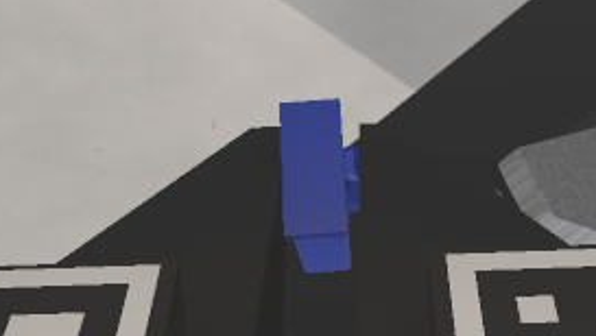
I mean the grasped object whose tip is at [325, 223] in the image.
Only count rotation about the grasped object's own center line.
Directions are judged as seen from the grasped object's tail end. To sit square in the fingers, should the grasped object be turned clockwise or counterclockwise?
clockwise
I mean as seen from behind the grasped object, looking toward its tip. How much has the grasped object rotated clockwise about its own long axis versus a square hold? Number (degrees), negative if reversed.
-2
